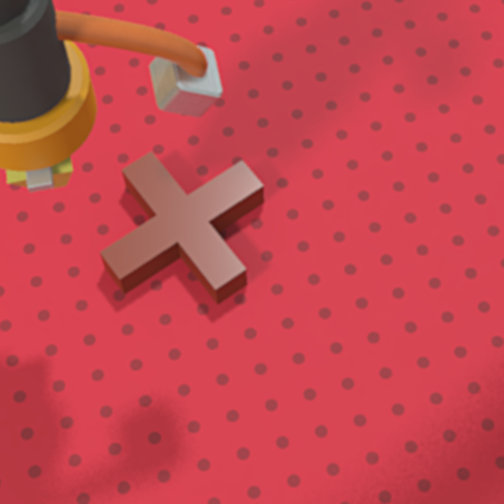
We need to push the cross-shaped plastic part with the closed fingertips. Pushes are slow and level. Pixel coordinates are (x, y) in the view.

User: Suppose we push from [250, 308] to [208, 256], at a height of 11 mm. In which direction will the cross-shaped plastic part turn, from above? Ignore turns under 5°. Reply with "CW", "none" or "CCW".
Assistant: none
